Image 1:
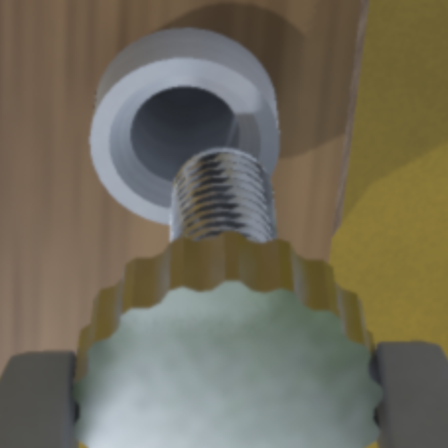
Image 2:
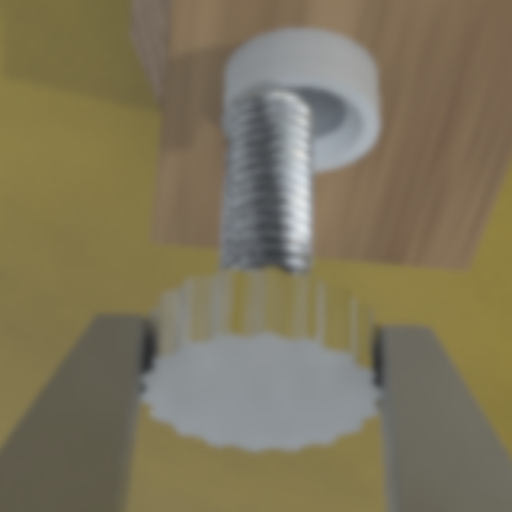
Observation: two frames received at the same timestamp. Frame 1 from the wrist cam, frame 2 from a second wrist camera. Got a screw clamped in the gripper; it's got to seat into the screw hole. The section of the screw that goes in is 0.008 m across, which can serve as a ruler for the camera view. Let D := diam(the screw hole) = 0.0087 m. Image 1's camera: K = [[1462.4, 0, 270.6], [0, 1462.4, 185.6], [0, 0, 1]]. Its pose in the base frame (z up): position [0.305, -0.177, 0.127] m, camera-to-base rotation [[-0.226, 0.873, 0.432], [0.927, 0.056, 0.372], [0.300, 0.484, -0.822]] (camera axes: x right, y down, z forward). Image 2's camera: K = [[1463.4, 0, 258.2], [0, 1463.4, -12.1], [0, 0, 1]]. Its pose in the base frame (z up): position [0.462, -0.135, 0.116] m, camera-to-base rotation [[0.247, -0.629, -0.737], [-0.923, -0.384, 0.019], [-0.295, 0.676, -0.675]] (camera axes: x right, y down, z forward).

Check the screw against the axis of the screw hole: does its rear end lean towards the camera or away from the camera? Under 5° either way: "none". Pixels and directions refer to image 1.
none

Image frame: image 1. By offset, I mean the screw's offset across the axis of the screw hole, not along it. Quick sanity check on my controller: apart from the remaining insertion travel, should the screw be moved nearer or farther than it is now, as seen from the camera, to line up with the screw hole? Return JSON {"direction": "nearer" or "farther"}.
{"direction": "nearer"}

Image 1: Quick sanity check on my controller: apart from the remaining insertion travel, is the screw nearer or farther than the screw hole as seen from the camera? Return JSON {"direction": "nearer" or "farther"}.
{"direction": "farther"}

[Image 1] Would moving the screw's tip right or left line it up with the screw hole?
Left

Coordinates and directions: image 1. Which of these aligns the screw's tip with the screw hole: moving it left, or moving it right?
Left
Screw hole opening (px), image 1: (185, 144)
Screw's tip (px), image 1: (222, 189)
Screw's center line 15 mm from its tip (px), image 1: (225, 295)
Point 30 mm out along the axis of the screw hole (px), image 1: (179, 375)
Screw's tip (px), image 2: (271, 115)
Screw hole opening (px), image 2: (300, 125)
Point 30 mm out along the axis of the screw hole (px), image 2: (295, 421)
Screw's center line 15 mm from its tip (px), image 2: (265, 254)
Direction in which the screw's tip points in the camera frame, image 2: [0.03, -0.73, 0.69]
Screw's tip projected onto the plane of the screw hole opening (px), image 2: (271, 103)
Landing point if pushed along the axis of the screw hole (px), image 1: (222, 180)
